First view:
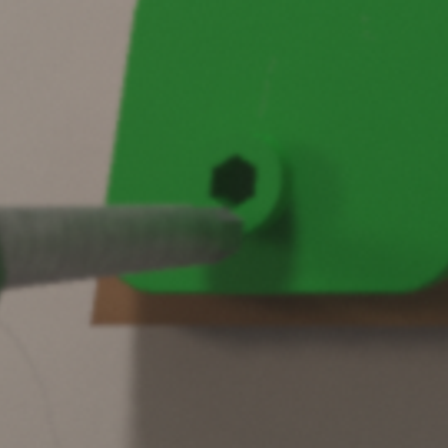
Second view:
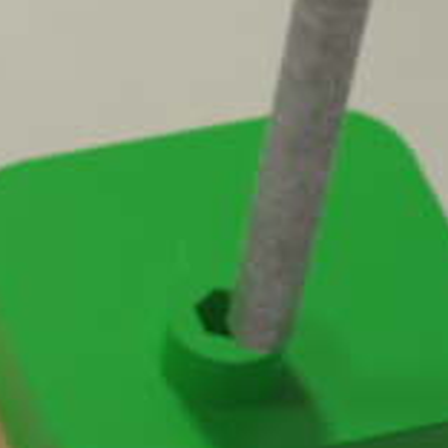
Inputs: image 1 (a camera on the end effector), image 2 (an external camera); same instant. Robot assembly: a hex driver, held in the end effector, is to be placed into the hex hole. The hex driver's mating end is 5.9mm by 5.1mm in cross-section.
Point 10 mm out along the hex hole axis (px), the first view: (208, 181)
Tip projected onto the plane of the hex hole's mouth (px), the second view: (253, 358)
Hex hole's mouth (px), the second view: (228, 313)
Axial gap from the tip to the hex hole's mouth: 4 mm
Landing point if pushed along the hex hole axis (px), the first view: (230, 233)
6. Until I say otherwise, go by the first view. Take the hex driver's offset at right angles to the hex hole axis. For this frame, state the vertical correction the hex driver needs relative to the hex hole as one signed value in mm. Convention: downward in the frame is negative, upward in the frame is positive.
+6 mm
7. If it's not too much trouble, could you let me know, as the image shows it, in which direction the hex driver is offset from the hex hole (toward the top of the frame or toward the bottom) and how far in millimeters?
Toward the bottom of the frame, 6 mm
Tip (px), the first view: (221, 234)
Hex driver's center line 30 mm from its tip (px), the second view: (312, 91)
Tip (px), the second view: (259, 332)
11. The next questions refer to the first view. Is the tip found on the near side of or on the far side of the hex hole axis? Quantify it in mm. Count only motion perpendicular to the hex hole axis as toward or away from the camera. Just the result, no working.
0 mm
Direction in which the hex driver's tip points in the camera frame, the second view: [-0.04, 0.57, 0.82]
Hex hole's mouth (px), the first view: (233, 183)
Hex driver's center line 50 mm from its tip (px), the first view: (50, 245)
